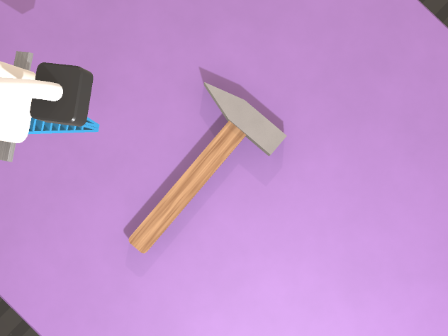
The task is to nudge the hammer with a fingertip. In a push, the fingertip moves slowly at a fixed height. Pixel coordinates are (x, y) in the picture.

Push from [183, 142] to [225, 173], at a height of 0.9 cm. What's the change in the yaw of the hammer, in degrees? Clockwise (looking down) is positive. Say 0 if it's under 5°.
-33
